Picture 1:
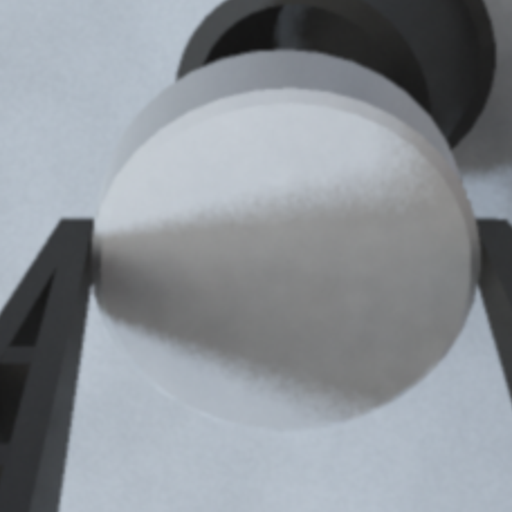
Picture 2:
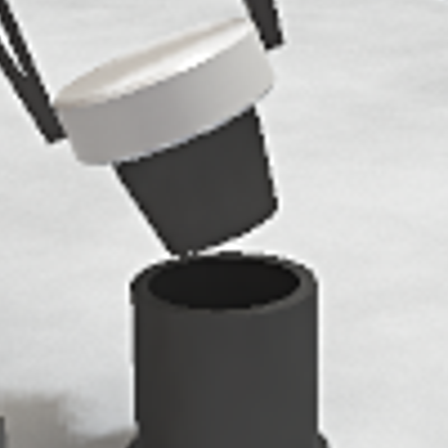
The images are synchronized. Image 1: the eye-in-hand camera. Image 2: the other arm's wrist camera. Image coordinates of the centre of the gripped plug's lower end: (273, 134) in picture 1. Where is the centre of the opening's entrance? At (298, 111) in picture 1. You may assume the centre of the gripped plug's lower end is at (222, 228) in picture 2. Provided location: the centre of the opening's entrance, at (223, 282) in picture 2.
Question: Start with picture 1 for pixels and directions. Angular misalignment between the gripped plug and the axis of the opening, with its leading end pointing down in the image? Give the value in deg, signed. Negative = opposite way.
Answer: -7
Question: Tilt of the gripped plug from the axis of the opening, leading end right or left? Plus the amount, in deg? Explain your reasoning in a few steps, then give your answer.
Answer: Leading end at (273, 134)
30 mm back along its center line: (284, 267)
If it were straight, that would be at (173, 223)
The difference has a component of 105.2 px right
At about 10.34 px/mm, that's 105.2 / 10.34 = 10.2 mm
Its rear end leans asin(10.2 / 30) = 20° that way, so its leading end points left
Answer: 20° left
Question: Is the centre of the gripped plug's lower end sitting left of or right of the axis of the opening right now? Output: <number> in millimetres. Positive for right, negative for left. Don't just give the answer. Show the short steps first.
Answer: Leading end at (273, 134), opening at (298, 111)
Gap along the axis ≈ 9.7 mm
Pushed straight in, it lands at (298, 112)
Its miss has a component of 0.0 px right
Scale that way ≈ 8.18 px/mm
Offset = 0.0 / 8.18 = 0.0 mm
Answer: 0.0
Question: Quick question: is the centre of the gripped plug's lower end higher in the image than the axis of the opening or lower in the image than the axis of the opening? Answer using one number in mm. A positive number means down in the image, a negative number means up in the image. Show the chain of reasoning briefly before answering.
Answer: Leading end at (273, 134), opening at (298, 111)
Gap along the axis ≈ 9.7 mm
Pushed straight in, it lands at (298, 112)
Its miss has a component of 0.6 px down in the image
Scale that way ≈ 8.12 px/mm
Offset = 0.6 / 8.12 = 0.1 mm
Answer: 0.1
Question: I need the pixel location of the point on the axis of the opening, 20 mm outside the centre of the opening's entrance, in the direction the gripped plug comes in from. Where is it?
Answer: (243, 160)
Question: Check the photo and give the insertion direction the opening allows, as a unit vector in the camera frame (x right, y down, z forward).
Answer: [0.36, -0.22, 0.91]
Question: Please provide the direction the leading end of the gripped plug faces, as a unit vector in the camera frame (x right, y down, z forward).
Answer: [0.02, -0.35, 0.94]
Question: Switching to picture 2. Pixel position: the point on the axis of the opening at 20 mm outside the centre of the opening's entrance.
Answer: (221, 169)
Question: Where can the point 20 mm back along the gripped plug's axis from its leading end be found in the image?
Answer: (177, 119)
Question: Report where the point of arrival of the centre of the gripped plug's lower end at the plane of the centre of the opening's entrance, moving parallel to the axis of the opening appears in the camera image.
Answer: (223, 282)
